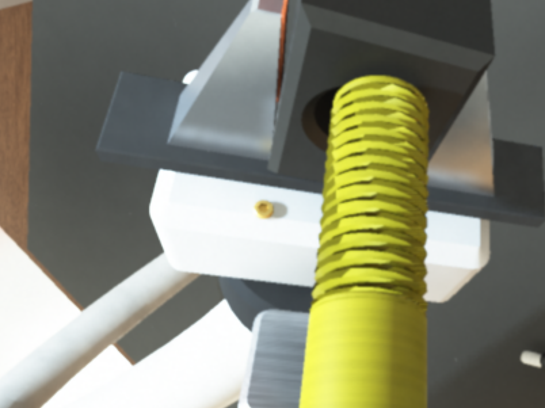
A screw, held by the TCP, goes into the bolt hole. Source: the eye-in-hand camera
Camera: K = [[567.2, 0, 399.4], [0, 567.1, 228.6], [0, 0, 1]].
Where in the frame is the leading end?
(380, 107)
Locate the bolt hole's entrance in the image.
(360, 126)
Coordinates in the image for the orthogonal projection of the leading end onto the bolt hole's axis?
(359, 133)
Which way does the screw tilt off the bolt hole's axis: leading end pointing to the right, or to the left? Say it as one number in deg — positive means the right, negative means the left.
0
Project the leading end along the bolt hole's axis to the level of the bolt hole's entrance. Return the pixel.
(381, 100)
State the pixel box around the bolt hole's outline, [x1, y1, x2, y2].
[312, 93, 407, 155]
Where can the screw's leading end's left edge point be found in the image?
(336, 104)
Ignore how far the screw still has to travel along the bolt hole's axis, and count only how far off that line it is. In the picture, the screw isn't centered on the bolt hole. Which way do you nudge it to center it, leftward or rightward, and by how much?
Leftward, 3.2 mm
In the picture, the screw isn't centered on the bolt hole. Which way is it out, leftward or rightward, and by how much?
Rightward, 3.2 mm
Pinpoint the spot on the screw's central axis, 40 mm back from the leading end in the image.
(367, 342)
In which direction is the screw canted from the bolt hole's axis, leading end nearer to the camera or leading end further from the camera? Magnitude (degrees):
0°
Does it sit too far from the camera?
No.
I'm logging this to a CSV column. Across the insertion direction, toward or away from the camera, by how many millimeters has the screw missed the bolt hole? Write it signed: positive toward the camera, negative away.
7.1
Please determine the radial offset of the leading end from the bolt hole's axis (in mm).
7.8 mm
